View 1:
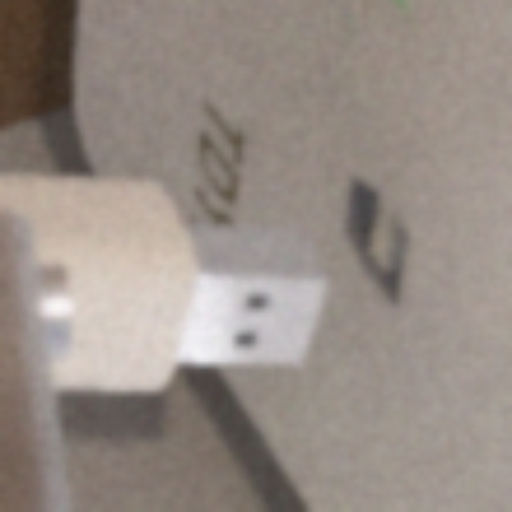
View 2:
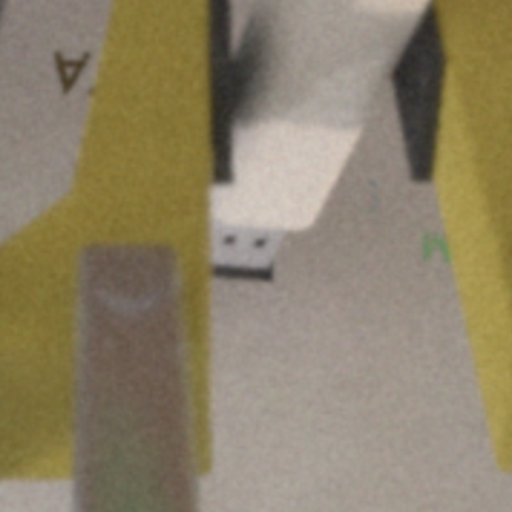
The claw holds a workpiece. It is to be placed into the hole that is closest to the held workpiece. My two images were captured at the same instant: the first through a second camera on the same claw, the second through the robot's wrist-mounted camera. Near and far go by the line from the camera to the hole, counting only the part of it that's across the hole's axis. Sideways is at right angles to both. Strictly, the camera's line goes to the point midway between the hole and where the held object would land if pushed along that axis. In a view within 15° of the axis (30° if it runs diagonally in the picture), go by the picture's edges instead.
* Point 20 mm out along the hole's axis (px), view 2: (240, 185)
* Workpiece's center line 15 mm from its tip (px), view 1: (124, 283)
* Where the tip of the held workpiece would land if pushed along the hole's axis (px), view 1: (386, 259)

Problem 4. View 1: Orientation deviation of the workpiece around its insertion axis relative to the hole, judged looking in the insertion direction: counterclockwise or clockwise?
counterclockwise

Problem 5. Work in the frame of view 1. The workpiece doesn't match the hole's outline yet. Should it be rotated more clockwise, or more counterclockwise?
It should be rotated more clockwise.

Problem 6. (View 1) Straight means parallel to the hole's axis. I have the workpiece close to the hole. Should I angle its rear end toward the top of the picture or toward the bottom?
Bottom

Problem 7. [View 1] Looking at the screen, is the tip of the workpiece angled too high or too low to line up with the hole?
Too low
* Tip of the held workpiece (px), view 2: (232, 238)
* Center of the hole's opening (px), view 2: (240, 248)

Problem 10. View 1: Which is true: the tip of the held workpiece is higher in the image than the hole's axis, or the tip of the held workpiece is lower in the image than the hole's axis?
Lower

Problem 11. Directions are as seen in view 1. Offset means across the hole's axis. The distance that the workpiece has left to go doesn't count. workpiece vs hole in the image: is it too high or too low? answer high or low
low
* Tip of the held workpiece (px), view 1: (298, 288)
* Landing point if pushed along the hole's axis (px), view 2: (232, 261)
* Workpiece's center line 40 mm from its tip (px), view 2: (326, 23)
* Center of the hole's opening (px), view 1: (374, 236)
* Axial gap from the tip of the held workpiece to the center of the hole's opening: 8.3 mm
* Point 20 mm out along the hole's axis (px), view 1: (159, 306)

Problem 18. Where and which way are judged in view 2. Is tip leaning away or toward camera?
toward

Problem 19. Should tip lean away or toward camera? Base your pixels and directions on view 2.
away

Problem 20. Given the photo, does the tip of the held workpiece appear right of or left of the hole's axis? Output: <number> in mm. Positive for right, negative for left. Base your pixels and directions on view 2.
-0.9

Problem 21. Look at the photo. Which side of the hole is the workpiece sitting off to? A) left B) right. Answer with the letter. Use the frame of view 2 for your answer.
A
